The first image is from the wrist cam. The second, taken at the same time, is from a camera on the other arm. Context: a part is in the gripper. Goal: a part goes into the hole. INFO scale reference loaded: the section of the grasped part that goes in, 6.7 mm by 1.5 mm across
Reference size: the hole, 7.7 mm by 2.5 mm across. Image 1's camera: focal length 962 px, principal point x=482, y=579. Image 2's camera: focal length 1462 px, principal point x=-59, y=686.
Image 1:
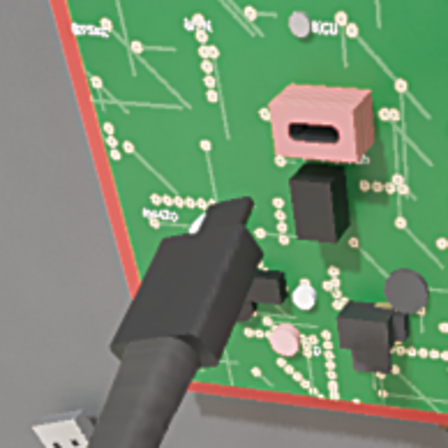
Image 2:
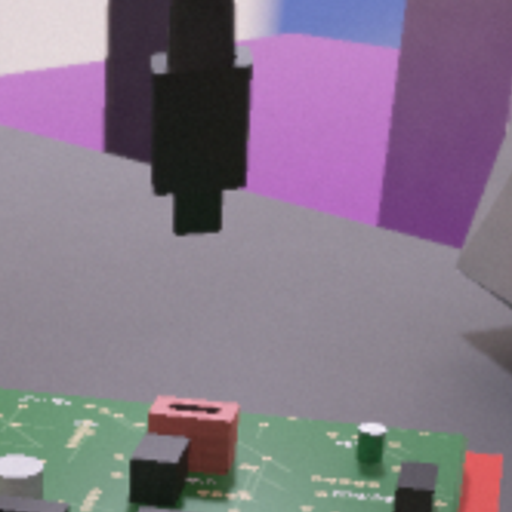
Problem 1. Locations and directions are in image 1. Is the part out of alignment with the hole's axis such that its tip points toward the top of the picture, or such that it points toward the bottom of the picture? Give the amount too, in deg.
Up, 18 deg
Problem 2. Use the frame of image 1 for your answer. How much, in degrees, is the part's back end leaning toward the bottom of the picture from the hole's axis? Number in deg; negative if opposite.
18
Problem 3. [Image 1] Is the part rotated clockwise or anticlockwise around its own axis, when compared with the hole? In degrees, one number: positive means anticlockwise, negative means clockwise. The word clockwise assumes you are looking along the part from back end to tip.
17
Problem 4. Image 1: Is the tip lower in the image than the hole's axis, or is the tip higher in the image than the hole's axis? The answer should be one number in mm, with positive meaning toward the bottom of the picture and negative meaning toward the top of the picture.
-0.2
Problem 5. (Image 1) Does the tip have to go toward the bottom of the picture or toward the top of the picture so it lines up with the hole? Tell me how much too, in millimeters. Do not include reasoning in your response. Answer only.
Down, 0.2 mm
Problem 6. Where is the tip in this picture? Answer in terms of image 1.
x=232, y=204
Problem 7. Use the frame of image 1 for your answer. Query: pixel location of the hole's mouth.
x=313, y=133
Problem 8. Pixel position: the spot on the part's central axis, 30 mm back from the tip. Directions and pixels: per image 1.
x=147, y=392
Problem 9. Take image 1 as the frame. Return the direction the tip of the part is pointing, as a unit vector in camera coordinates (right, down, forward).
[0.19, -0.87, 0.46]
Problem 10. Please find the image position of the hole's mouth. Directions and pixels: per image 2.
x=194, y=408
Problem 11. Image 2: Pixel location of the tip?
x=197, y=231
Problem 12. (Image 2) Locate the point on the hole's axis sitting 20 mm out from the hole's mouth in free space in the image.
x=203, y=275
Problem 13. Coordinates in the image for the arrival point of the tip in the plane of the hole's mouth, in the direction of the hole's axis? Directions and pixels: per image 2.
x=186, y=406
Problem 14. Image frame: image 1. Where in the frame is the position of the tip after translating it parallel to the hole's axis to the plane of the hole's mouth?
x=304, y=130
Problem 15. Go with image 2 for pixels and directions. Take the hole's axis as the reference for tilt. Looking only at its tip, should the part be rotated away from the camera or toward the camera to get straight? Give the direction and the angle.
Toward the camera, 18°
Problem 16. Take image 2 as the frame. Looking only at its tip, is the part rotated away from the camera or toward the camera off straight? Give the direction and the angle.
Away from the camera, 18°
